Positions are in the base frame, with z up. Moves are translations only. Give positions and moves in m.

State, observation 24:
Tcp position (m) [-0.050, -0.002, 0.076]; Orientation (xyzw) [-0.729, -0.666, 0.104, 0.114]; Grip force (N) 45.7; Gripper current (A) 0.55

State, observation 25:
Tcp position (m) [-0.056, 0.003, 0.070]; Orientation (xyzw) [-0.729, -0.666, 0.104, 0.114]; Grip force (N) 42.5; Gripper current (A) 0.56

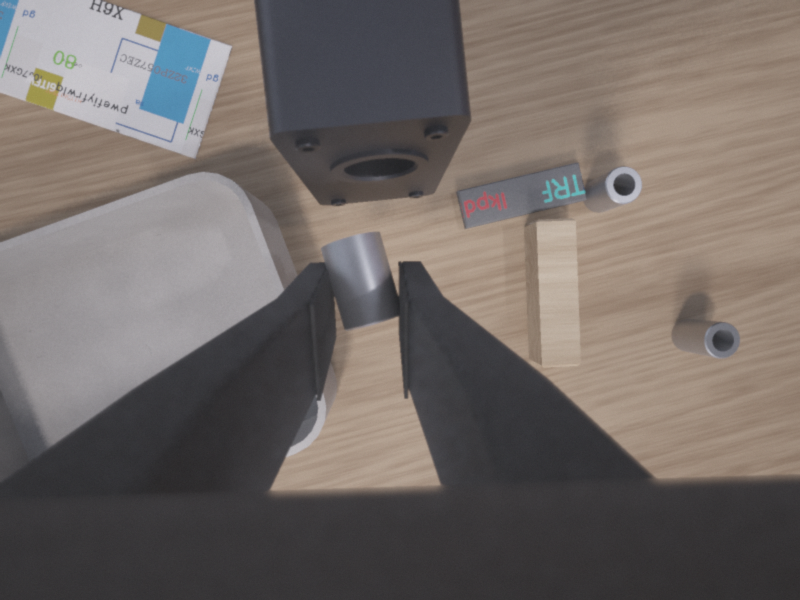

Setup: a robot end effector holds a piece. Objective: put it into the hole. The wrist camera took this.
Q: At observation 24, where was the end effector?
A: [-0.050, -0.002, 0.076]
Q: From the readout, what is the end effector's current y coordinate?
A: 0.003 m
